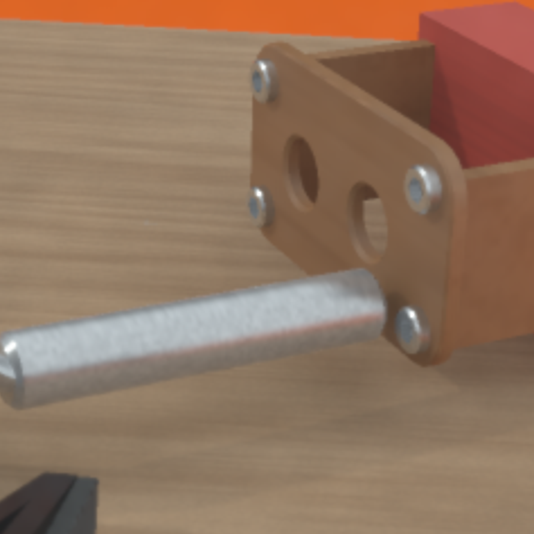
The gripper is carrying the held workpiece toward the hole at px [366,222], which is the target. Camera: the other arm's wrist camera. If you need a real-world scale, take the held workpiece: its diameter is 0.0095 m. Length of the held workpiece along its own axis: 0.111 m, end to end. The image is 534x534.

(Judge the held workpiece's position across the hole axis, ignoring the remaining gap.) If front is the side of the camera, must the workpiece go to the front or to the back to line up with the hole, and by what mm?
To the back, 3.3 mm.
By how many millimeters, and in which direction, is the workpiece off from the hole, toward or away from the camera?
3.3 mm toward the camera
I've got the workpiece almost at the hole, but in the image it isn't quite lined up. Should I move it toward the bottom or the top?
top
